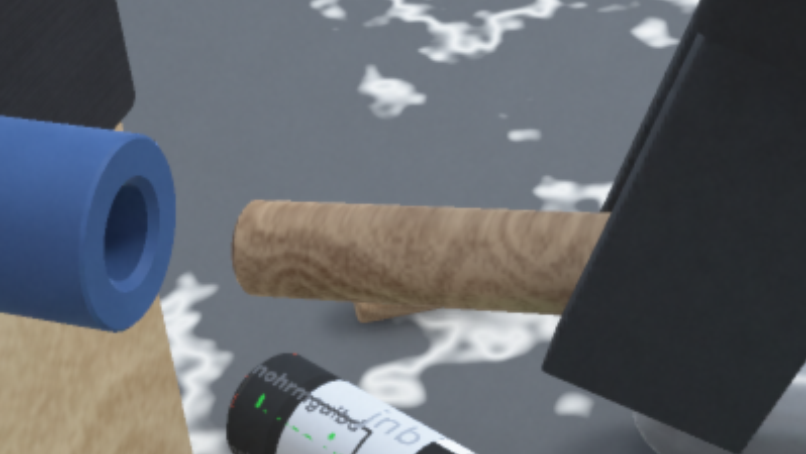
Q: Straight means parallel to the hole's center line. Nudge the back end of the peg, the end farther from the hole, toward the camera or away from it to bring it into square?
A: Away from it
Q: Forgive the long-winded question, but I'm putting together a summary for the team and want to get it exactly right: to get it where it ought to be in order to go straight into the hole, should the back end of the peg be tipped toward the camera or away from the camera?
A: Away
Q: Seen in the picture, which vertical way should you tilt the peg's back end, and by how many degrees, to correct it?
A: Down, 5.1°
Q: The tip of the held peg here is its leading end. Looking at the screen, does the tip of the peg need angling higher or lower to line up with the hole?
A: Higher
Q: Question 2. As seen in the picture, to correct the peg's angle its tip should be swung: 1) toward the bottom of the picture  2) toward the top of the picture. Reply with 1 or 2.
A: 2
